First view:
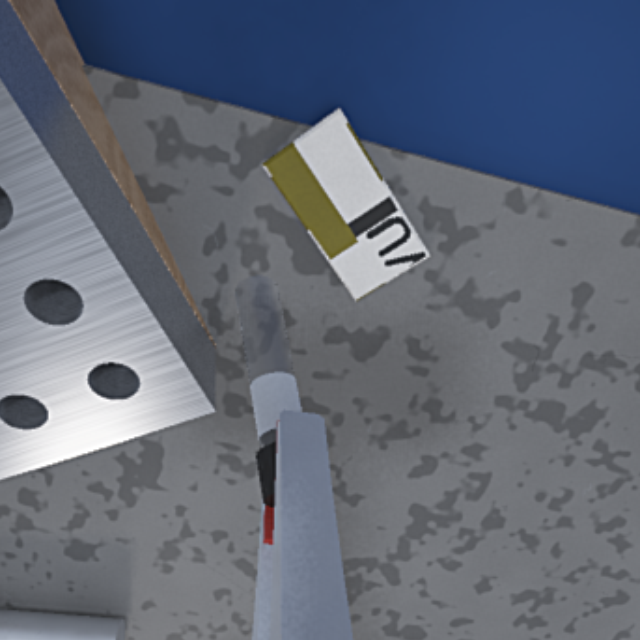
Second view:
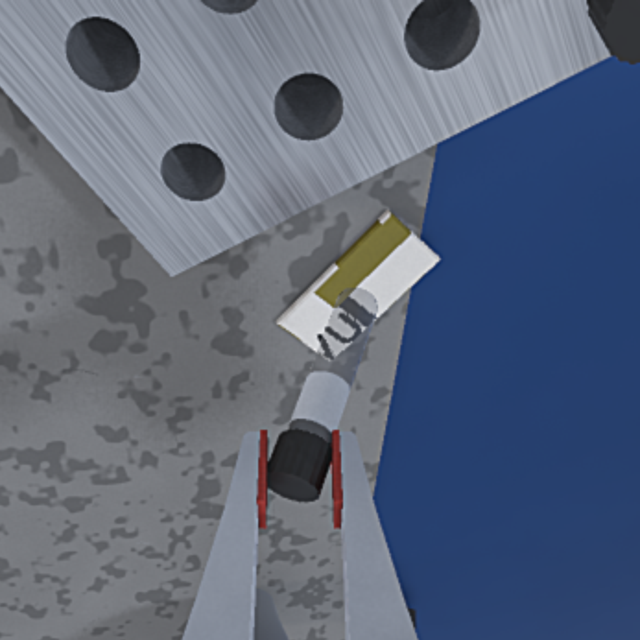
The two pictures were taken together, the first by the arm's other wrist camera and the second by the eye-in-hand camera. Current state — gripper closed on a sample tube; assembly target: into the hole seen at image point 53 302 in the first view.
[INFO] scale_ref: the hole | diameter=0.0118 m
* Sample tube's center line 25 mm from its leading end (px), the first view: (275, 397)
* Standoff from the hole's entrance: 2.4 mm

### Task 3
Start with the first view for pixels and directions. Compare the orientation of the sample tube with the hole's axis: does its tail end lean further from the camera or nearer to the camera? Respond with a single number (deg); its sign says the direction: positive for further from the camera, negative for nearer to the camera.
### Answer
+18

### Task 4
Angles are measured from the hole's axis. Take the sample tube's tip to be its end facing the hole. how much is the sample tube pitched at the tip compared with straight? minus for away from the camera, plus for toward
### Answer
+18°

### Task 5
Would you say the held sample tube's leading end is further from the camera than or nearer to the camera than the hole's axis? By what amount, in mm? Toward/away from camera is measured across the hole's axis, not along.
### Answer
Nearer, 11.9 mm

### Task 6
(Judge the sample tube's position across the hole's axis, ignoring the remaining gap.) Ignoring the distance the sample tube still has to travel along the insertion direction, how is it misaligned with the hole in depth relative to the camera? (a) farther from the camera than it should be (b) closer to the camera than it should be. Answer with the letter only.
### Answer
b
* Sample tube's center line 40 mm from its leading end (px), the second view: (299, 463)
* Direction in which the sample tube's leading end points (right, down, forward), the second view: [0.31, -0.83, 0.47]
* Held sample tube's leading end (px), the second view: (359, 300)

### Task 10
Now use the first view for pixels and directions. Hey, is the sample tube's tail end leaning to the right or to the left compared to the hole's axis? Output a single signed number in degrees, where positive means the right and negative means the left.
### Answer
+10

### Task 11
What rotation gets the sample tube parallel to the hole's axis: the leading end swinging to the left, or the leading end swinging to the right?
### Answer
Right
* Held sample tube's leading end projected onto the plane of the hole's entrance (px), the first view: (255, 280)
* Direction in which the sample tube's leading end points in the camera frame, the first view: [-0.17, -0.91, 0.38]
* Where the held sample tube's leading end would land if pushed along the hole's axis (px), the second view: (358, 293)
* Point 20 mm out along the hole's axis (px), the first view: (38, 368)
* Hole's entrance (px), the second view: (308, 107)
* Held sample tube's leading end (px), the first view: (255, 287)
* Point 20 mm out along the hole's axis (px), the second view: (309, 173)
